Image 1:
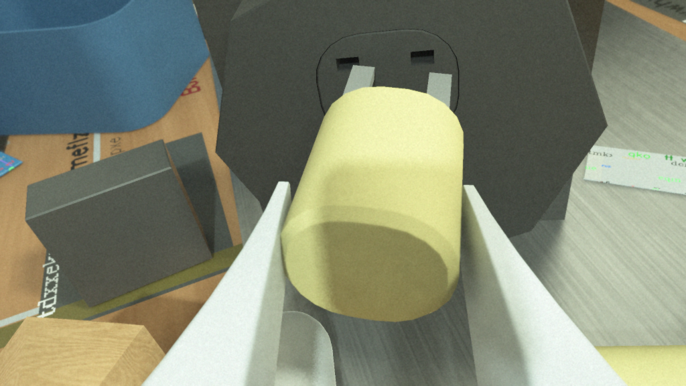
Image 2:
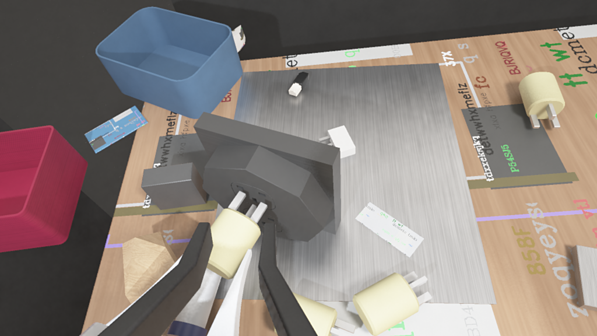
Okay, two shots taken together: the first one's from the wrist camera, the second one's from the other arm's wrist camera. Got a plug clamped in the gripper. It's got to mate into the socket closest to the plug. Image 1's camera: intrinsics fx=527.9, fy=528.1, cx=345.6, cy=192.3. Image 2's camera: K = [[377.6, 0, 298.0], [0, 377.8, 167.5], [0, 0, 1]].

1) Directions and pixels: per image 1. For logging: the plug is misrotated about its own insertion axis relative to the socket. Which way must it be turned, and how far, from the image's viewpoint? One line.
counterclockwise 8 degrees

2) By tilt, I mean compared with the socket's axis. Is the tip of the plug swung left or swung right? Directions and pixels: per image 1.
It's swung right.

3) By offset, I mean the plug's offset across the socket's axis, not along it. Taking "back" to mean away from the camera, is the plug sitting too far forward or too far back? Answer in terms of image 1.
too far back

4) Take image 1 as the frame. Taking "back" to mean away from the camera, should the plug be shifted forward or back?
forward

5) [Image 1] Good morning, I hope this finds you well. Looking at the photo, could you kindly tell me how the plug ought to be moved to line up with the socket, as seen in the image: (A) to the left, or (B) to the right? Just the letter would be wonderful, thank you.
A

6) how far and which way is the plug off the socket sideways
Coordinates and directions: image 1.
3.6 mm right

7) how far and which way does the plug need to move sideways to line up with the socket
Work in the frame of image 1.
3.6 mm left
